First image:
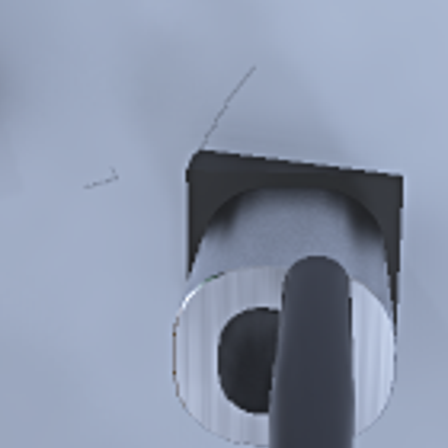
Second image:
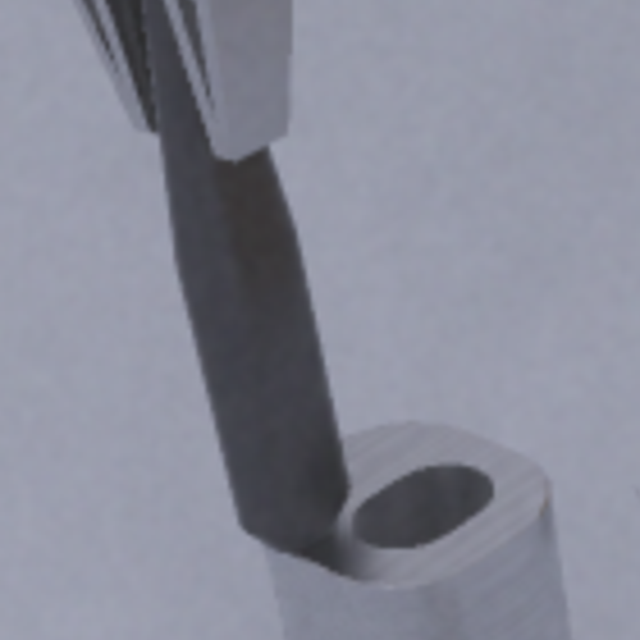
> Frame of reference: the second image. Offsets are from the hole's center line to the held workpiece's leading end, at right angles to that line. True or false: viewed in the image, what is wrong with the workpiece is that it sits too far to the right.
False

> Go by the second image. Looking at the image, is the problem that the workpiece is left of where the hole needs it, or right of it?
It's left of it.

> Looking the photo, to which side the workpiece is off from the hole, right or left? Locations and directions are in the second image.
Left
